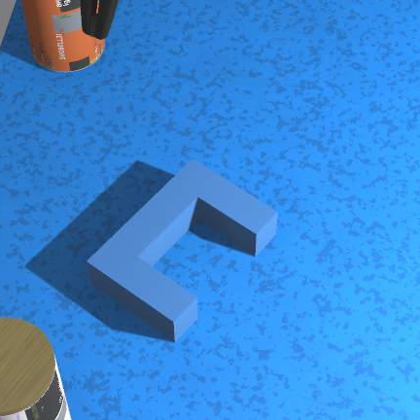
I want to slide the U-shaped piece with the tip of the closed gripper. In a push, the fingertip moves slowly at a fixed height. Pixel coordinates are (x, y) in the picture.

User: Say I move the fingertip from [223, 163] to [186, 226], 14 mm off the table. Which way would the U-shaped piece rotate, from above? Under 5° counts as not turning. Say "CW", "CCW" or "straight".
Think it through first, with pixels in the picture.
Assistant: In the picture, it goes mostly down.
The center of mass is at [175, 242].
The push's line passes through the center of mass.
Pushing down, through the center of mass, slides it with almost no turn.
Answer: straight
